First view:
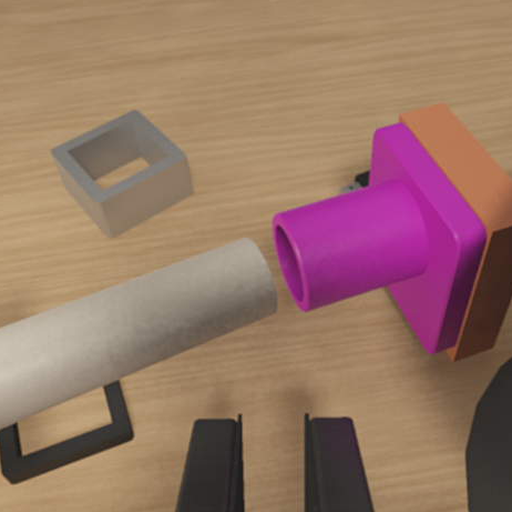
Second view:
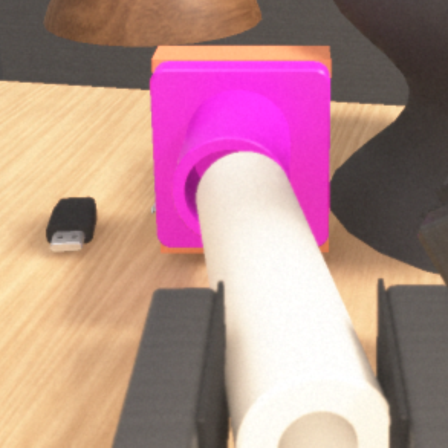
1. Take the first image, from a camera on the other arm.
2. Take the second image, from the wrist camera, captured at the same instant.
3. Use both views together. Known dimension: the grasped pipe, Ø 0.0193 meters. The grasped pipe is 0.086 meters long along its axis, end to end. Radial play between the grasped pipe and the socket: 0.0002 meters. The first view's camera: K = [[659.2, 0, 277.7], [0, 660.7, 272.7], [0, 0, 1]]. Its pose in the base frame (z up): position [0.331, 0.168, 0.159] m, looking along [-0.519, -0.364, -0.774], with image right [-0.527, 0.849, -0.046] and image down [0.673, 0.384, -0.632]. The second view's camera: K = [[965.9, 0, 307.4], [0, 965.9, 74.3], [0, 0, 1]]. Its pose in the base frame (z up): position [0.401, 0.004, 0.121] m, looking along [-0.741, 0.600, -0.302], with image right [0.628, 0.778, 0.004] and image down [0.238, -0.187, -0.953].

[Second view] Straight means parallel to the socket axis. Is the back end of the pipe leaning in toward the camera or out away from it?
toward
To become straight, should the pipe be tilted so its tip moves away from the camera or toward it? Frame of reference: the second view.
It should be tilted so its tip moves toward the camera.
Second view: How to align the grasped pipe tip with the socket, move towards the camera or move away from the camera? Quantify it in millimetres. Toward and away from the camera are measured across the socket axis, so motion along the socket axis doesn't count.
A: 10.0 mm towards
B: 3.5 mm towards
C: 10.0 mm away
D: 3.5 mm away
D
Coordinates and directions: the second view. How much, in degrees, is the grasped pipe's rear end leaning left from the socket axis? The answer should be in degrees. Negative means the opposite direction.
-8.0
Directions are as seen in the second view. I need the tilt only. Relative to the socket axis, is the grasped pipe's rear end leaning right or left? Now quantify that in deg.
Right, 8.0°
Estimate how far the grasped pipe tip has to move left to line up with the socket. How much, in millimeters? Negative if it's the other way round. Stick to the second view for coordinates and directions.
2.9
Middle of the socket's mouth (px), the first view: x=288, y=263
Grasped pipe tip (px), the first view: x=258, y=276
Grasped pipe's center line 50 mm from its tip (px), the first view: x=47, y=359
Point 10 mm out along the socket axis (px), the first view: x=250, y=275
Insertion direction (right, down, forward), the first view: [0.94, -0.29, 0.18]
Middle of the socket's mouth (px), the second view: x=230, y=192
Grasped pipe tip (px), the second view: x=244, y=197
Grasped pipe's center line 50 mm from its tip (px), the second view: x=277, y=309
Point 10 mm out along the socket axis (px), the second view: x=227, y=213
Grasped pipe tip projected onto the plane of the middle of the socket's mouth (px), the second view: x=246, y=179
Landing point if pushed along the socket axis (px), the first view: x=293, y=265
